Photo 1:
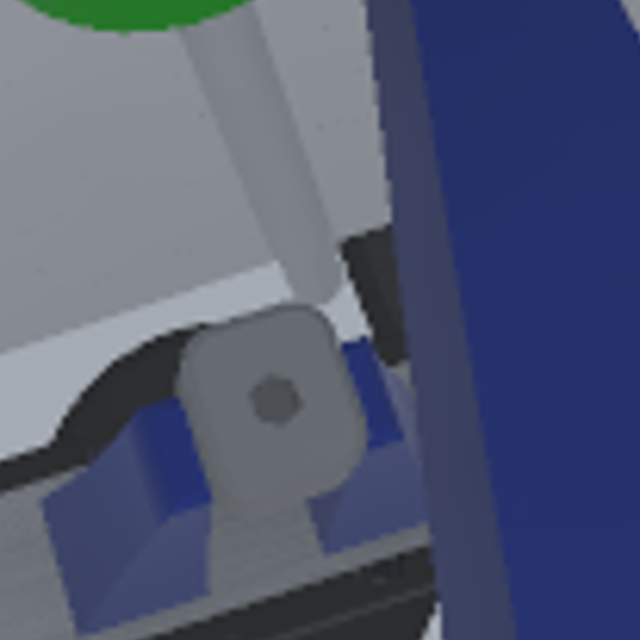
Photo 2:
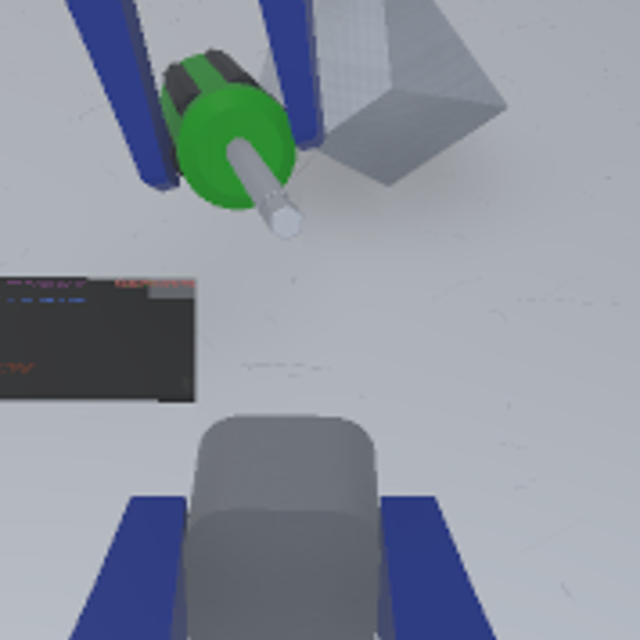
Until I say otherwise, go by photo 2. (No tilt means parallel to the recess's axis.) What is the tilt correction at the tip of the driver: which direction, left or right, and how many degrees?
Left, 9°
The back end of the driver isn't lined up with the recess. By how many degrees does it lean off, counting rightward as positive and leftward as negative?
-9°
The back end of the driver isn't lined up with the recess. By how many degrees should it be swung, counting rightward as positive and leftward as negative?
+9°
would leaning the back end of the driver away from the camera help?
no
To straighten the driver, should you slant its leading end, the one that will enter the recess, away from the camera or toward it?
away
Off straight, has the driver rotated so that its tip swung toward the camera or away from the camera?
Toward the camera
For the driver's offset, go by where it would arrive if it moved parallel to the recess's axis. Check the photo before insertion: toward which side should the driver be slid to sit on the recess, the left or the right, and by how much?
The right, 1.6 mm
